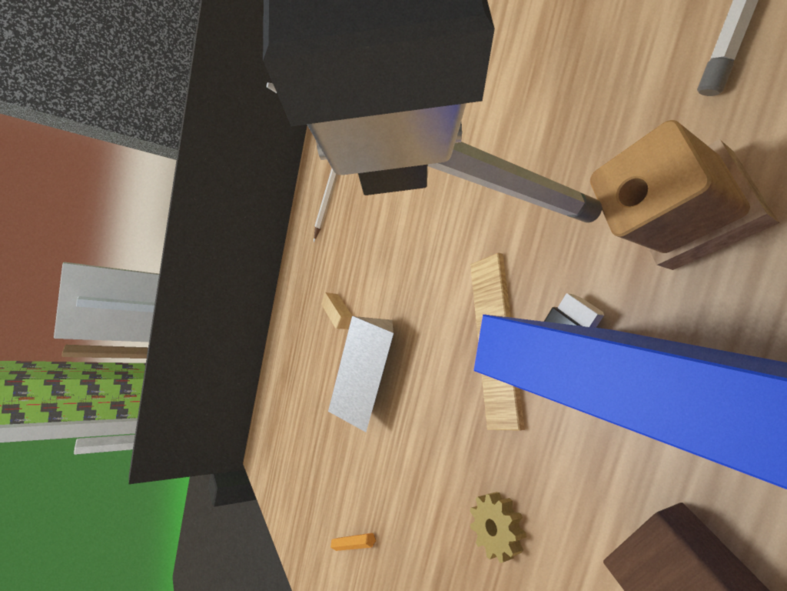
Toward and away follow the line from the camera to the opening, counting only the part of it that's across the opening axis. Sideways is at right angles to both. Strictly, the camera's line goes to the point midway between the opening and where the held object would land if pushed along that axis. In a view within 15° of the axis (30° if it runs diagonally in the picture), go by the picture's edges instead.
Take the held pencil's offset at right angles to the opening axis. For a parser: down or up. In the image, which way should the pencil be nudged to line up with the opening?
up
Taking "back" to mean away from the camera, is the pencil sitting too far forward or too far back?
too far back
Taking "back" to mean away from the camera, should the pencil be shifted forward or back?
forward
